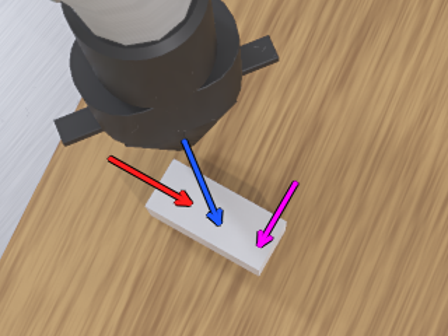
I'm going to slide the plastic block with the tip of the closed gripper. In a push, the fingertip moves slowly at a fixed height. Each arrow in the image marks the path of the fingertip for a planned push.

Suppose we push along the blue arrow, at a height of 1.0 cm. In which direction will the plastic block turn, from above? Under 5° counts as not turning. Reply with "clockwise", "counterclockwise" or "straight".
counterclockwise
